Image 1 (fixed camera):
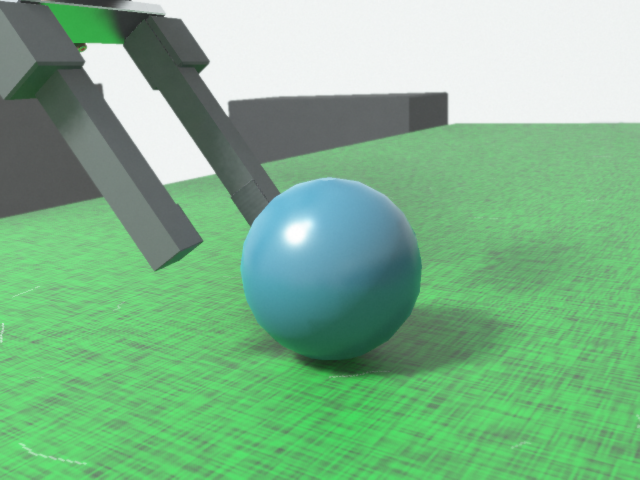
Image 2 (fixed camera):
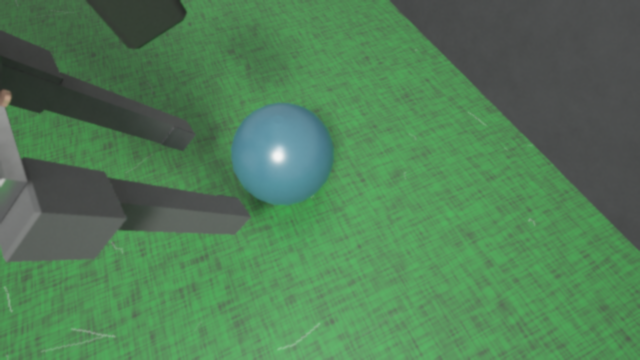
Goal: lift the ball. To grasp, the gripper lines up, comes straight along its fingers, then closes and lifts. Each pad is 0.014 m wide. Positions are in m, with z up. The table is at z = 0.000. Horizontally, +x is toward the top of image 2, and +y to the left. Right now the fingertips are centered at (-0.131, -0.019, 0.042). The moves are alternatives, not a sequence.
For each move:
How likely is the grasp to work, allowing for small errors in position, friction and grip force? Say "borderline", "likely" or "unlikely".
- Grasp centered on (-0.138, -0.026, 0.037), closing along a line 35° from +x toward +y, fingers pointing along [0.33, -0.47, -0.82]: unlikely
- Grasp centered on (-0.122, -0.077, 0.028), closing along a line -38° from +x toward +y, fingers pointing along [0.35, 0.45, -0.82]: unlikely
